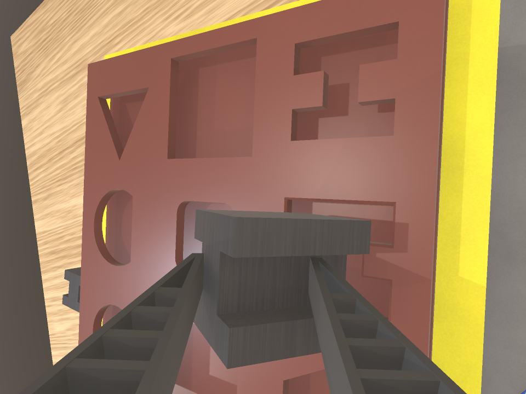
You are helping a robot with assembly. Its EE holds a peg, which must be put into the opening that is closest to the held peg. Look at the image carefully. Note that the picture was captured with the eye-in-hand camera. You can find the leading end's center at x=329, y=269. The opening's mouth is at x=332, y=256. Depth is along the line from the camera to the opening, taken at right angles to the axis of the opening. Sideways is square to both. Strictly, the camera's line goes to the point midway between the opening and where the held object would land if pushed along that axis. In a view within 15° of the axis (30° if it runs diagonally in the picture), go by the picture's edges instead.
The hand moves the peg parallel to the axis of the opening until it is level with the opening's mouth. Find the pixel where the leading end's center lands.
x=340, y=264
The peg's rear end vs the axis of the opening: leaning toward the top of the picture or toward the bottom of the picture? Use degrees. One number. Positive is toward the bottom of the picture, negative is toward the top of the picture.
-17.2
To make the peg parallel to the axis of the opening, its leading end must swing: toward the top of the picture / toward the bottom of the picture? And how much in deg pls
up, 17.2 deg
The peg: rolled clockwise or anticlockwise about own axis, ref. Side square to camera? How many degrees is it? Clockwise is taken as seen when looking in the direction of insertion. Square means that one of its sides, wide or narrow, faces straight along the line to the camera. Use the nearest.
clockwise, 13.7 deg
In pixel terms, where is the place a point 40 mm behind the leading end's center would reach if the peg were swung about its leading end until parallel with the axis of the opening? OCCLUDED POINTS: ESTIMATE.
x=282, y=293
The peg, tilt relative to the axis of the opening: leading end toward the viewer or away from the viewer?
toward
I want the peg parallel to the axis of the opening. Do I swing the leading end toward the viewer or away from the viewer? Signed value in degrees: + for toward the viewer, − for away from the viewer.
-29.4
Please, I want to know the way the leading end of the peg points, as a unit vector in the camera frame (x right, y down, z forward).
[0.90, 0.05, 0.43]
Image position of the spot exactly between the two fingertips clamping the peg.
x=256, y=271
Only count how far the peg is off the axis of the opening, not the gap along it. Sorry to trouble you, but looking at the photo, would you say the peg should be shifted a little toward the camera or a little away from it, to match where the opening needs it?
away
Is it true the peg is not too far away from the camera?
Yes
